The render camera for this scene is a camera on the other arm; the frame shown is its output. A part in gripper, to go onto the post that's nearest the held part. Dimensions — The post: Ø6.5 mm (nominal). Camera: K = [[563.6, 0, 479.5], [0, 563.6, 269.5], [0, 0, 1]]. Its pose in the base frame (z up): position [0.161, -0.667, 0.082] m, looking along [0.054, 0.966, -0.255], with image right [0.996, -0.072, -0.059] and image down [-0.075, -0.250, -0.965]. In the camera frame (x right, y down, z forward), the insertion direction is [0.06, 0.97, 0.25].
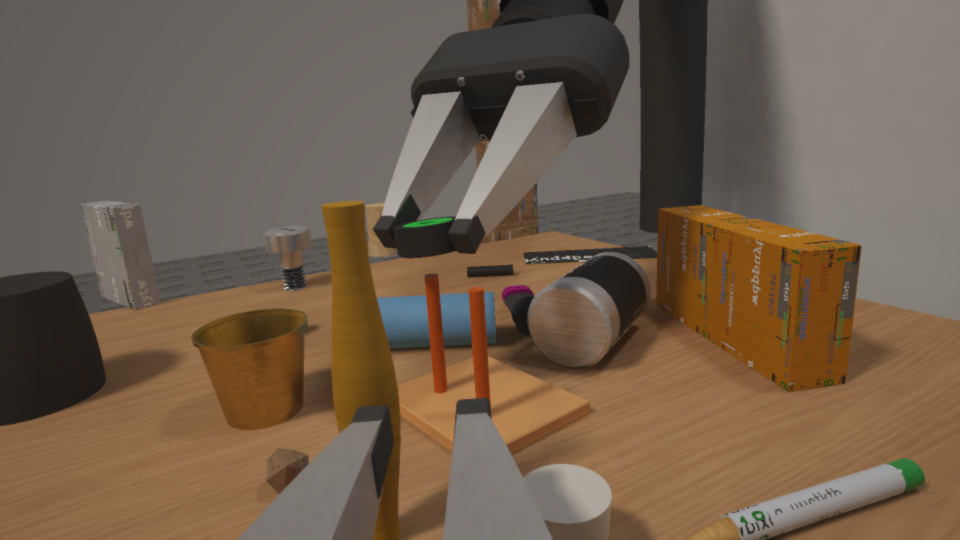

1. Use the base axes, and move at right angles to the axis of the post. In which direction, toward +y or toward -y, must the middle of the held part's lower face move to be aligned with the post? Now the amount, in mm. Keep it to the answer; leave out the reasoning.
4.1 mm +y

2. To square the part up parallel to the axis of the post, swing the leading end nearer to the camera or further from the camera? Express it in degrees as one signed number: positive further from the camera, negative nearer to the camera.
3

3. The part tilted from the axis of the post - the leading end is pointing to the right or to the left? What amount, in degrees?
4 degrees right

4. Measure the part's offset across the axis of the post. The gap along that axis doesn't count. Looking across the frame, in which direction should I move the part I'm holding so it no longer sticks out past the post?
To the left.

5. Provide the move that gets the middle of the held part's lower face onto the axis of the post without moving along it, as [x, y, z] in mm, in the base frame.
[-1.5, 4.1, 0.0]

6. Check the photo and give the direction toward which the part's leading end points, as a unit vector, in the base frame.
[0.08, -0.06, -1.00]

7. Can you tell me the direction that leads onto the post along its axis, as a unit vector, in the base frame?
[0.00, 0.00, -1.00]

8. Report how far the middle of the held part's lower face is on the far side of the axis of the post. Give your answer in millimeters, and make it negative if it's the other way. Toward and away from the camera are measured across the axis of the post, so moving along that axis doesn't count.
-4.2
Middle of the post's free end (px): [431, 275]
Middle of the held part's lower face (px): [432, 250]
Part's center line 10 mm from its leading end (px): [428, 228]
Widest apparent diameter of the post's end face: 14 px
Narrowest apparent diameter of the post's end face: 4 px
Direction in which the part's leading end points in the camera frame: [0.14, 0.97, 0.20]
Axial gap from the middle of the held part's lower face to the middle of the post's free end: 12.4 mm
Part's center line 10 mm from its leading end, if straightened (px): [430, 228]
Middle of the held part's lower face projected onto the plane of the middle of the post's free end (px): [434, 277]
